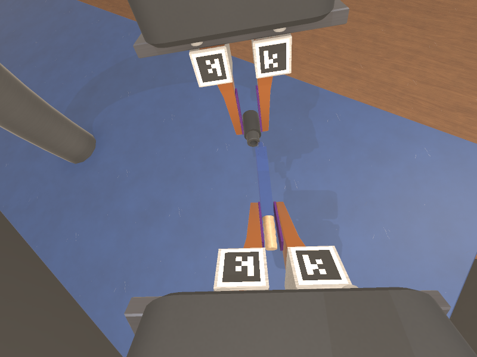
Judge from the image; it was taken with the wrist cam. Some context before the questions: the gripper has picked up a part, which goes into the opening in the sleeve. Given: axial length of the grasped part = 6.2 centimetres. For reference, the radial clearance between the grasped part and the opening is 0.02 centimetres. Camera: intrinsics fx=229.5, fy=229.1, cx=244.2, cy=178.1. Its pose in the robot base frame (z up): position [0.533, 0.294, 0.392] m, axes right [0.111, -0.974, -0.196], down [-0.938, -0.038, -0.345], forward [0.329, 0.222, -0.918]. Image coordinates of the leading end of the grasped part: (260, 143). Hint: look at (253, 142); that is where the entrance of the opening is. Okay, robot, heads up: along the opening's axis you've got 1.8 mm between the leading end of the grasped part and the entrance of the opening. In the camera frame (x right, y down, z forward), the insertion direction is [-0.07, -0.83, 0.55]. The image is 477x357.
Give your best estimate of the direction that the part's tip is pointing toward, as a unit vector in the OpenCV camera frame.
[-0.06, -0.90, 0.44]
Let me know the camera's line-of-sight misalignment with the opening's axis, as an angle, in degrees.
48 degrees
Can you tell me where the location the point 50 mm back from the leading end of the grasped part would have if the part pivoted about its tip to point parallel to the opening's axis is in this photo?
(271, 219)
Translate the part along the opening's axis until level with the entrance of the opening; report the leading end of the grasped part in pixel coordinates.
(260, 140)
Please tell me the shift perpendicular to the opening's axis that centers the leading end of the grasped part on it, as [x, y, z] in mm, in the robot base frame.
[-1.1, 4.0, -0.8]
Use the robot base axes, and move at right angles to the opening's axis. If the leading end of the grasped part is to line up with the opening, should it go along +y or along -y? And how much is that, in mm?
+y, 4 mm
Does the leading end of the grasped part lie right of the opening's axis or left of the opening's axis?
Right
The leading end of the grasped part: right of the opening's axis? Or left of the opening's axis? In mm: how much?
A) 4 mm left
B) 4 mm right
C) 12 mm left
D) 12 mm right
B
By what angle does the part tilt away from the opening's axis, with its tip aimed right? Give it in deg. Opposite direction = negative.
1
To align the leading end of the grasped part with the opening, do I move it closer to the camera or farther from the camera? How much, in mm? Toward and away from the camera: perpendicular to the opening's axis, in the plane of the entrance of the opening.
Farther, 1 mm
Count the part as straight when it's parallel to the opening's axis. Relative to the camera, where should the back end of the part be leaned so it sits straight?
Toward the camera
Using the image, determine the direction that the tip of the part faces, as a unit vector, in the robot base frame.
[0.98, 0.19, -0.08]
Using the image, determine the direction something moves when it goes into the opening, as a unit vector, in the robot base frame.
[0.95, 0.22, -0.21]
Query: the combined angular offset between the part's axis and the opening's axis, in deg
8 degrees
